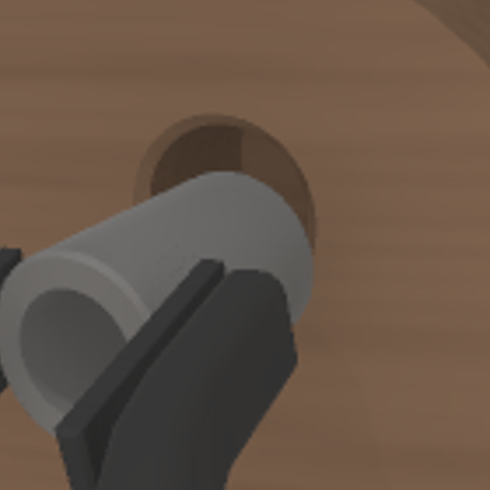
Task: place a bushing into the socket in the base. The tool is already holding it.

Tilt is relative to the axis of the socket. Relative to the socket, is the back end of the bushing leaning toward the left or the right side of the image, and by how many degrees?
Toward the left side, 4 degrees
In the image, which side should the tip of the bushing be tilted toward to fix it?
Left
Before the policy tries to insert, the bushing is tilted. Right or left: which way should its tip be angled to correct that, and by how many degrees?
Left, 4 degrees
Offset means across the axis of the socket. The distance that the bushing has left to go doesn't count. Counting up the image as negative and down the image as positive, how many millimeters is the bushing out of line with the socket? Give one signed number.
+4 mm
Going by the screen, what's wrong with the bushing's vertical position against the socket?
It's low
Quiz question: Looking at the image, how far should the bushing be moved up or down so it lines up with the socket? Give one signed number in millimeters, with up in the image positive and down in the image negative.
+4 mm
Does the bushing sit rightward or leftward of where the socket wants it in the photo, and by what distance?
Rightward, 2 mm
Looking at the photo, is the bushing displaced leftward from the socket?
No
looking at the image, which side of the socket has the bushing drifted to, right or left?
right
